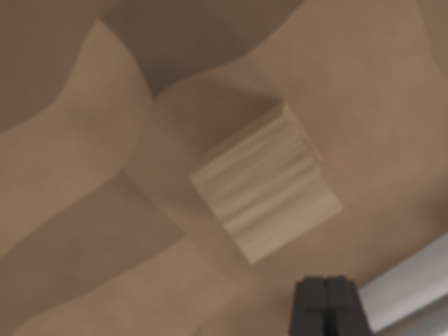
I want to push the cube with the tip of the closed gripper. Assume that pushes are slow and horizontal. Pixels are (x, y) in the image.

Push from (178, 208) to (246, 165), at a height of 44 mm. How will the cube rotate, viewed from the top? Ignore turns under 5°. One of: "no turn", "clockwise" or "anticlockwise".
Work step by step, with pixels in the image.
In the image, it goes mostly right.
The center of mass is at (269, 178). Projected to the push's height, it's at (267, 187).
The push's line passes above the center of mass.
Pushing right, above the center of mass, turns it clockwise.
Answer: clockwise
